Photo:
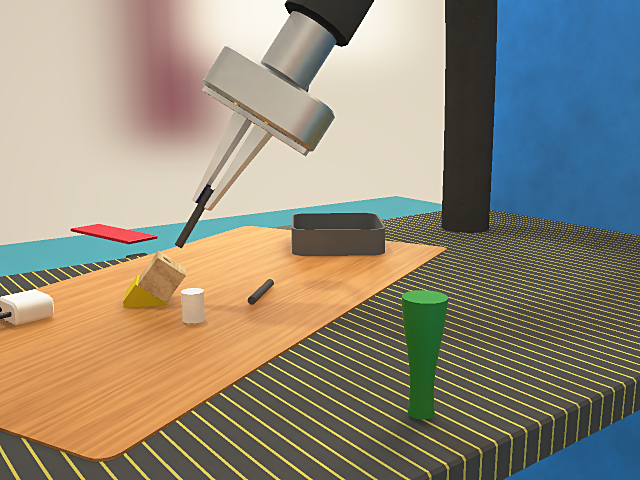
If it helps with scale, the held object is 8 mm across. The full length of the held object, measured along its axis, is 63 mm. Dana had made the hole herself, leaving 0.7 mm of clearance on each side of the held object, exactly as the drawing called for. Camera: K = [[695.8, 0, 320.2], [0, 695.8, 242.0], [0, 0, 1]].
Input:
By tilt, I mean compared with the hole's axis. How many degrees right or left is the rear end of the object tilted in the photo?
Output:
6° left.
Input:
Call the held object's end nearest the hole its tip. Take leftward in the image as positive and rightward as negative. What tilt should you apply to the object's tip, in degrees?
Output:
6°
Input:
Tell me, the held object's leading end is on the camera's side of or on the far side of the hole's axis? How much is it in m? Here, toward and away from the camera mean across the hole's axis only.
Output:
Unclear from this view: probably between 0.0160 m to the camera's side and 0.0040 m to the far side. A closer look or another angle would help.
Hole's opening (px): (167, 260)
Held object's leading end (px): (178, 246)
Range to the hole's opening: 67.6 cm
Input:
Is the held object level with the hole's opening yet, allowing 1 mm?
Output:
No
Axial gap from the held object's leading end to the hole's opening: 0.0167 m
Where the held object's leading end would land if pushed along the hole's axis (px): (168, 260)
